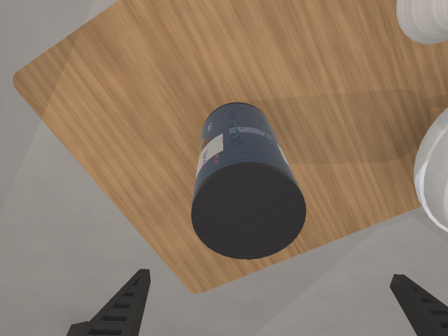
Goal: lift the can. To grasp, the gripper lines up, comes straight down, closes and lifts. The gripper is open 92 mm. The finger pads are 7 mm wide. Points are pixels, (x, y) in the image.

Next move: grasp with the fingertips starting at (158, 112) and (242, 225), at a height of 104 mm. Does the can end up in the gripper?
No.
